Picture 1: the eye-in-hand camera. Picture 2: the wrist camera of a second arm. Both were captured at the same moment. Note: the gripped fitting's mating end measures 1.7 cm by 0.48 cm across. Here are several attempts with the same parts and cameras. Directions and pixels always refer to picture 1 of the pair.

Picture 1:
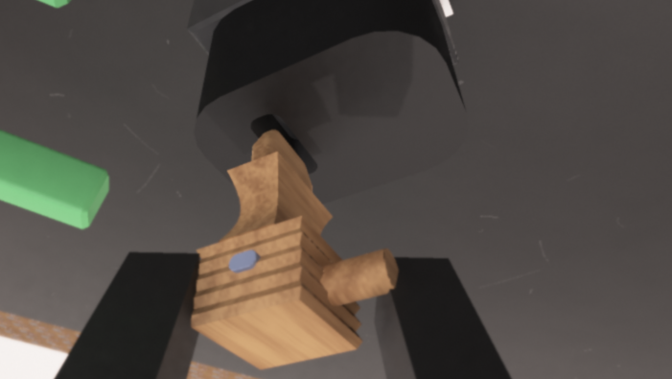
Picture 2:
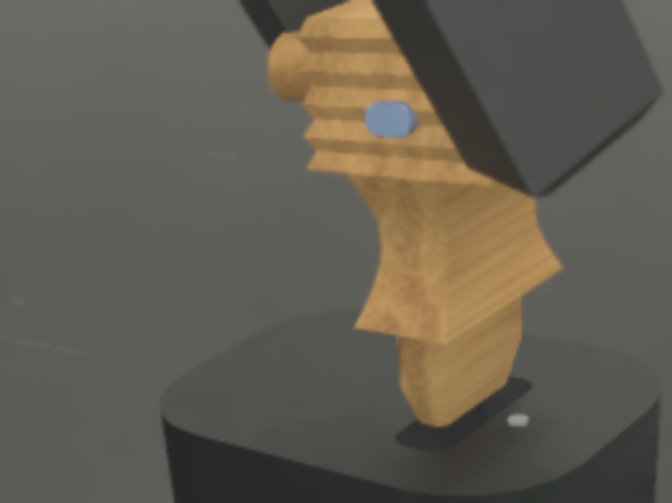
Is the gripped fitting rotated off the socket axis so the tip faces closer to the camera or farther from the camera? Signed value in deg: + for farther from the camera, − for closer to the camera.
0
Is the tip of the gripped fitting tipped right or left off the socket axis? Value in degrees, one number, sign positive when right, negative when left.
0
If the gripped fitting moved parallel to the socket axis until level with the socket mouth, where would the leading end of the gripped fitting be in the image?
[284, 146]

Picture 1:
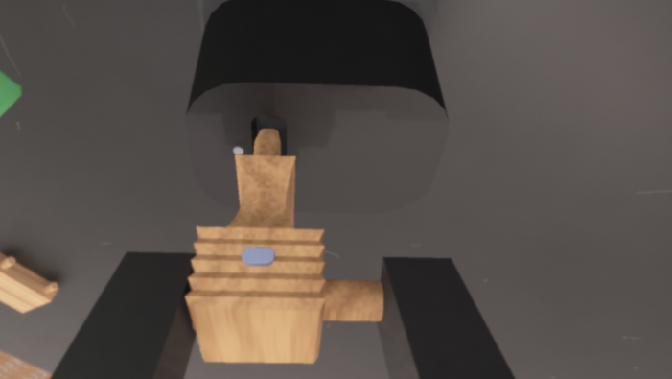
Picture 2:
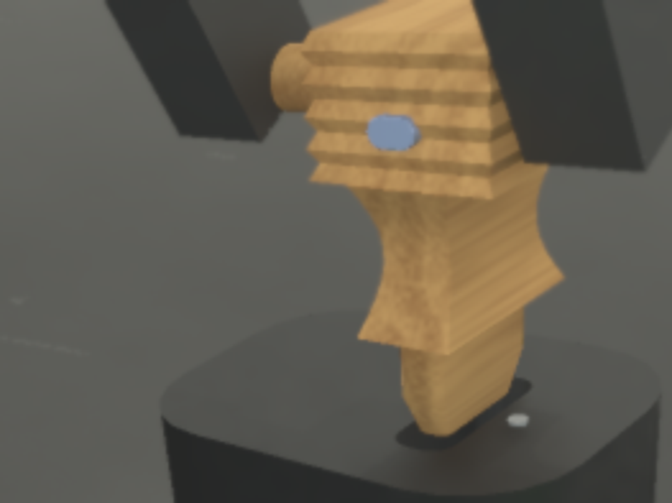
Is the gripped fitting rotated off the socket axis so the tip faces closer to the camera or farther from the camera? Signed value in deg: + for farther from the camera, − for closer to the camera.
0
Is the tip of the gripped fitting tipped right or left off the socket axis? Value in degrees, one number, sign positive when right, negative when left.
0
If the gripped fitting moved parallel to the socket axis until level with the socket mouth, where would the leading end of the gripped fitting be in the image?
[269, 150]

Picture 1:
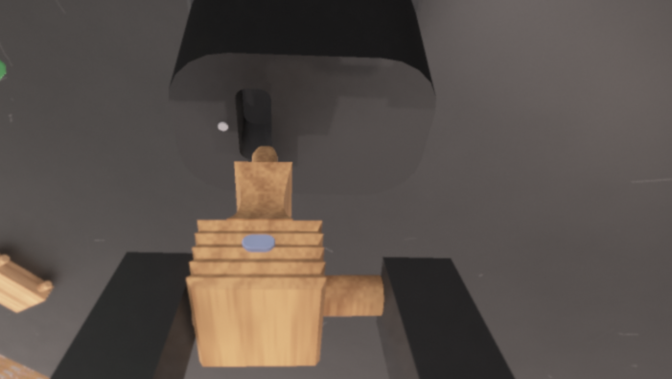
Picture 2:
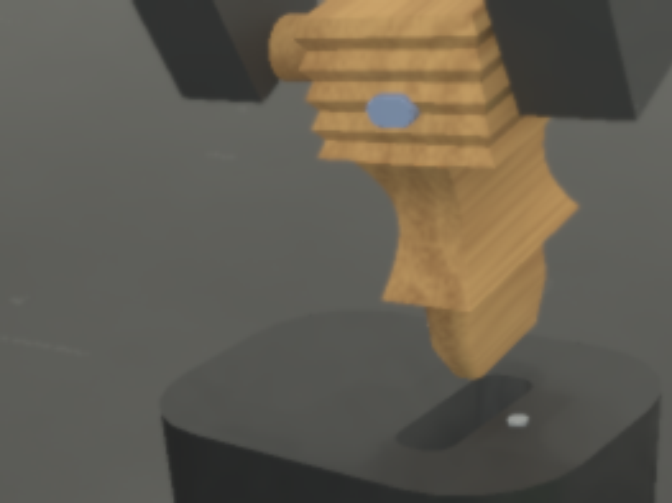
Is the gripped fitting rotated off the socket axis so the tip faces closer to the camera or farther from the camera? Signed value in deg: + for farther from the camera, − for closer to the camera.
+10
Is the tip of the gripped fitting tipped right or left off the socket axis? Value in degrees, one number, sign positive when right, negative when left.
-1
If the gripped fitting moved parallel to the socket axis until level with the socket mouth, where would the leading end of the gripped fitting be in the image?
[266, 160]

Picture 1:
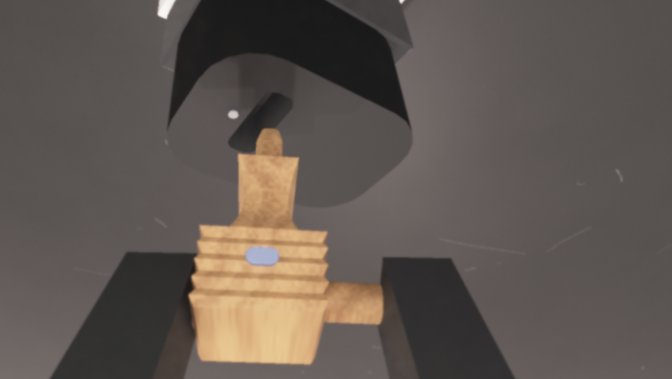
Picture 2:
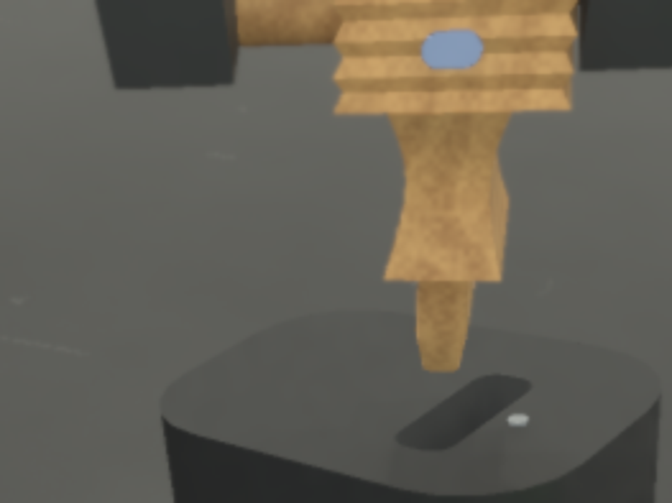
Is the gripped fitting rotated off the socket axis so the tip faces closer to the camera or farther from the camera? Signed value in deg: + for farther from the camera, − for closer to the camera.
+2
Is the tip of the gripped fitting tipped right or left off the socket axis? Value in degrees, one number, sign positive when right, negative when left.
+4
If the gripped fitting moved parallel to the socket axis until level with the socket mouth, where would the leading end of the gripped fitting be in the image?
[268, 123]

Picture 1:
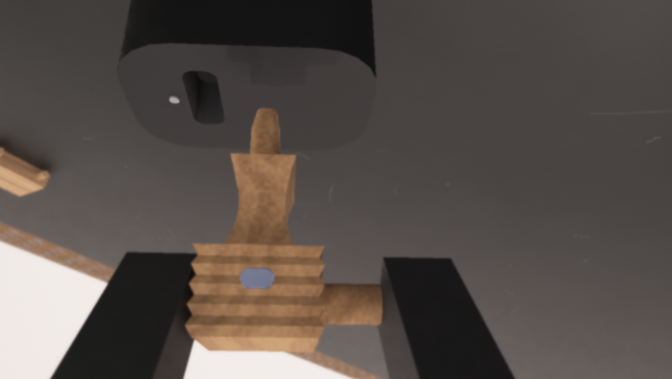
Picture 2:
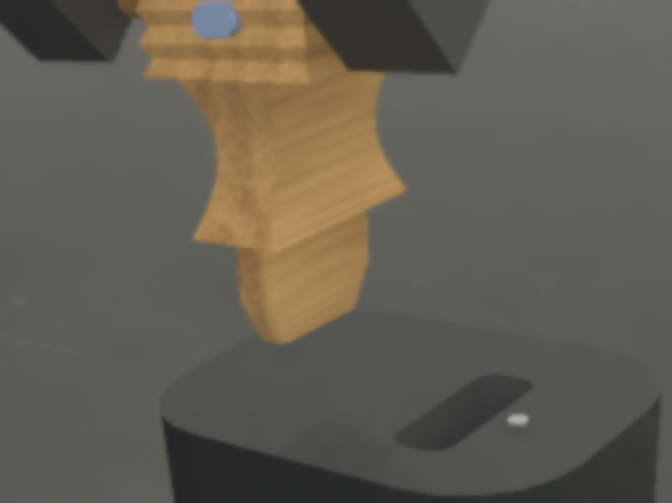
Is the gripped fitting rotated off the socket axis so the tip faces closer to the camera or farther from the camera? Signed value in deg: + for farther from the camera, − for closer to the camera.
-2
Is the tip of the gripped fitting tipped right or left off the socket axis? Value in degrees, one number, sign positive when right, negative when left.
0
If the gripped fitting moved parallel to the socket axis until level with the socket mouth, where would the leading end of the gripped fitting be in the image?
[270, 80]

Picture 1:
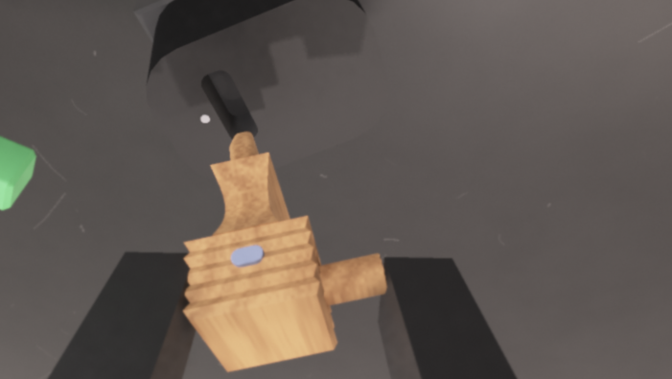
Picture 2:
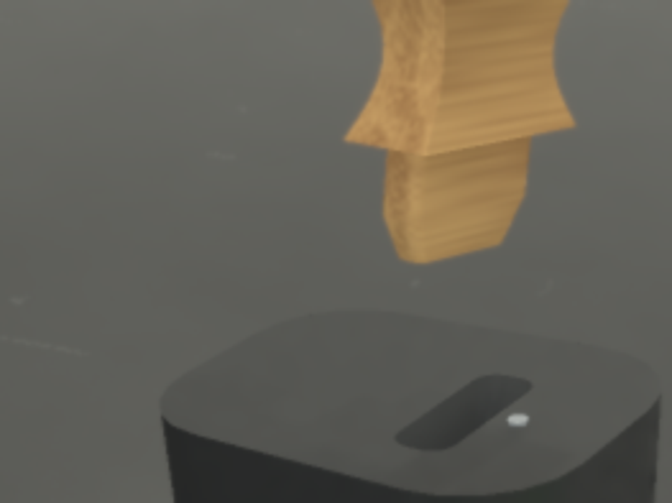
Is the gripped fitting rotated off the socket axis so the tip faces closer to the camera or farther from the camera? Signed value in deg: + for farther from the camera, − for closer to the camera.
-8
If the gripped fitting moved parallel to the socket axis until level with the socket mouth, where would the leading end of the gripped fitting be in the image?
[245, 111]
